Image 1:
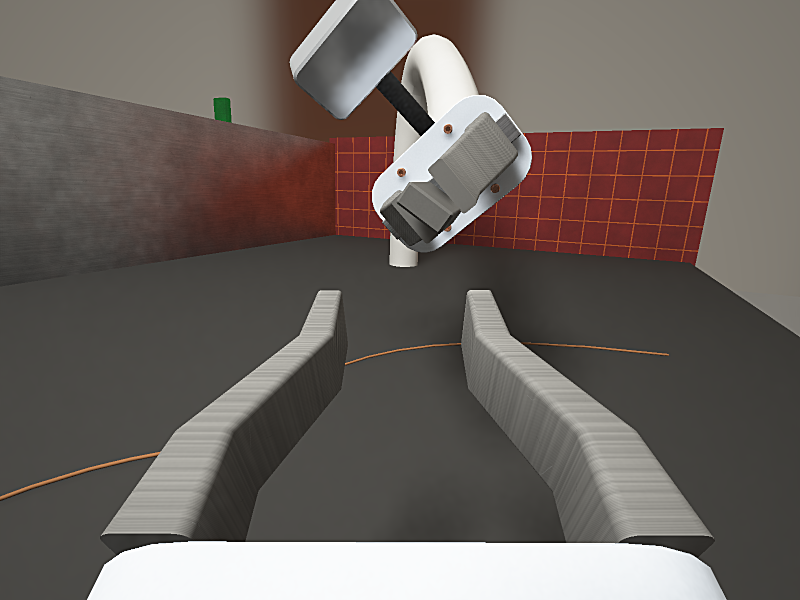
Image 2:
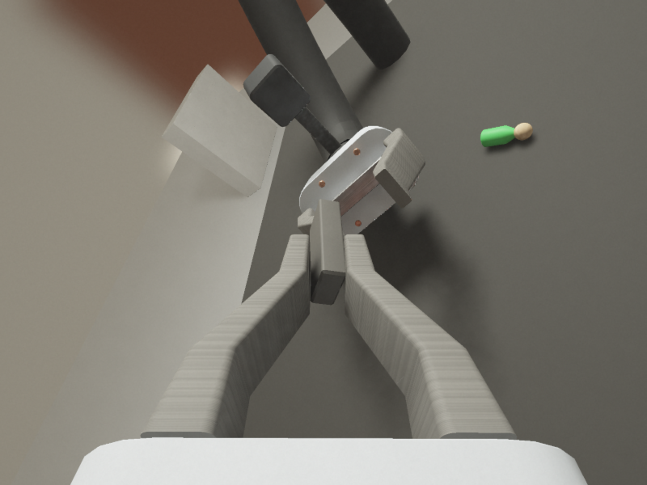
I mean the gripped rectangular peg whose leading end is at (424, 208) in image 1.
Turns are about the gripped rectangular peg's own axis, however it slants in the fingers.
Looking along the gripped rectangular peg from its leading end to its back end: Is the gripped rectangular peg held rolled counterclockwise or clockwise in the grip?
counterclockwise
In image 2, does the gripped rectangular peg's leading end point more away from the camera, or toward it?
away
